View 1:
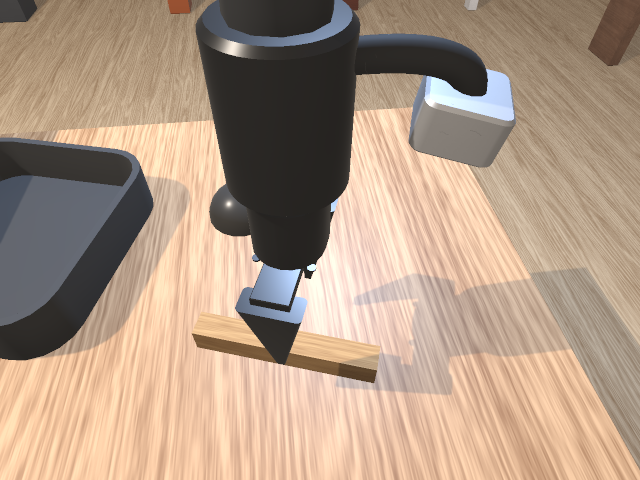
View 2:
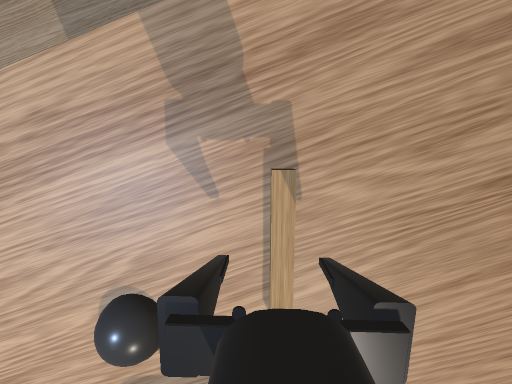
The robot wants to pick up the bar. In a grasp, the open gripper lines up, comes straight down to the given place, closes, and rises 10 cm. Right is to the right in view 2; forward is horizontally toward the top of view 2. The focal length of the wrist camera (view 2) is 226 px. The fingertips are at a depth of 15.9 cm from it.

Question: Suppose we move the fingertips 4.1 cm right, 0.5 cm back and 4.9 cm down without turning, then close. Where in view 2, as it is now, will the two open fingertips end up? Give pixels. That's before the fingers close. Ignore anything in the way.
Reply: (281, 241) and (350, 242)

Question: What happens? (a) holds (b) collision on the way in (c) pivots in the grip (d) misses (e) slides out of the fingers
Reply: b

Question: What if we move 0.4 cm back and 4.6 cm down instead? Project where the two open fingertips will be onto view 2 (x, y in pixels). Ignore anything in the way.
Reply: (236, 240) and (305, 242)

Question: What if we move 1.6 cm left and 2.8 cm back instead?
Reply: (208, 294) and (295, 296)

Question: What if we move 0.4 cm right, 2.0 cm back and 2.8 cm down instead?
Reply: (239, 266) and (313, 268)

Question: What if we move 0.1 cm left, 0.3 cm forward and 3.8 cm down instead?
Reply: (234, 236) and (306, 238)

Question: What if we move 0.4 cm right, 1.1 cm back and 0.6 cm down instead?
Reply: (236, 268) and (321, 271)

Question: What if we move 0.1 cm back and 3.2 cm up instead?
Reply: (221, 284) and (332, 288)
